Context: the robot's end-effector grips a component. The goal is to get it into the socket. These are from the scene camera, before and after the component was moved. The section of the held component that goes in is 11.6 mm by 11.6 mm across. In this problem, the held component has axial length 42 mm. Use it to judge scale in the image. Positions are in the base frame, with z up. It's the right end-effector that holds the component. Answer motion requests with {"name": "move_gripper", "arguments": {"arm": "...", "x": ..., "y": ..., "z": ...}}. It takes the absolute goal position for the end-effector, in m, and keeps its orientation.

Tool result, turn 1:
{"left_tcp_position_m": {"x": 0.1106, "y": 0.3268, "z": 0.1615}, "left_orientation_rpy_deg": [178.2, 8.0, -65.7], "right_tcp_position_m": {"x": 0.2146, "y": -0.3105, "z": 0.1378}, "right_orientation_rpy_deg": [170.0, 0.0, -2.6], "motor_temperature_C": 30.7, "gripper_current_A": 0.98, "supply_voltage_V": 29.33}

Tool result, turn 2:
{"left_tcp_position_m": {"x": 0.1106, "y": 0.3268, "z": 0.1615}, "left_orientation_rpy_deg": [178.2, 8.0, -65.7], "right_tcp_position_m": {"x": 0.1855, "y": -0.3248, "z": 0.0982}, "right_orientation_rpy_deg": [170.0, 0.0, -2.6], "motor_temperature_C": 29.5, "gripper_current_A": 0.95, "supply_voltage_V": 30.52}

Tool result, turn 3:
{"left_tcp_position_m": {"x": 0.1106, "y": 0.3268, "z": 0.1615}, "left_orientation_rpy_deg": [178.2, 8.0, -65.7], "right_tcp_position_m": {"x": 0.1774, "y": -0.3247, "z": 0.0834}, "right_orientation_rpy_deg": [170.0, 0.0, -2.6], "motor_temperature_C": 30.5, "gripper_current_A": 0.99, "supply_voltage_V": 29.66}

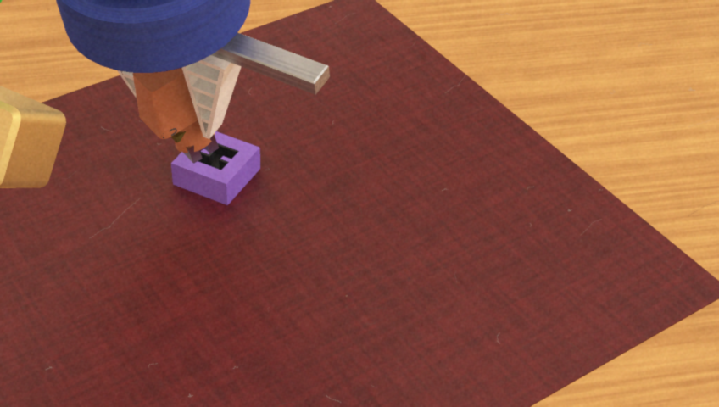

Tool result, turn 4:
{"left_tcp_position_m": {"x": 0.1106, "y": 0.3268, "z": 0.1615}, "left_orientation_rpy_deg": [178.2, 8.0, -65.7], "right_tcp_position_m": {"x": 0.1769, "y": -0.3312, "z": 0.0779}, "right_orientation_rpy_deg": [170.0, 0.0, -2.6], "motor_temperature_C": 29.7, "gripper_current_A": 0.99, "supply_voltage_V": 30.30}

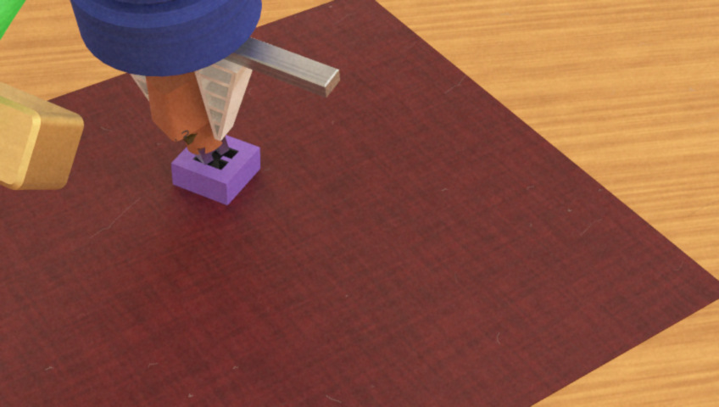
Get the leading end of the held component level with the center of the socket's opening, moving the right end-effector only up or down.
{"name": "move_gripper", "arguments": {"arm": "right", "x": 0.1769, "y": -0.3312, "z": 0.0721}}
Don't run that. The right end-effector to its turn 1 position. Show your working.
Now at {"x": 0.1769, "y": -0.3312, "z": 0.0779}
Move by {"x": 0.0377, "y": 0.0207, "z": 0.0599}
x: 0.1769 + 0.0377 = 0.2146
y: -0.3312 + 0.0207 = -0.3105
z: 0.0779 + 0.0599 = 0.1378
So: {"name": "move_gripper", "arguments": {"arm": "right", "x": 0.2146, "y": -0.3105, "z": 0.1378}}
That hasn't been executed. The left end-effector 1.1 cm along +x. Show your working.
Now at {"x": 0.1106, "y": 0.3268, "z": 0.1615}
Move by {"x": 0.0110, "y": 0.0000, "z": 0.0000}
x: 0.1106 + 0.0110 = 0.1216
y: 0.3268 + 0.0000 = 0.3268
z: 0.1615 + 0.0000 = 0.1615
So: {"name": "move_gripper", "arguments": {"arm": "left", "x": 0.1216, "y": 0.3268, "z": 0.1615}}
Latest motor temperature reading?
29.7 C
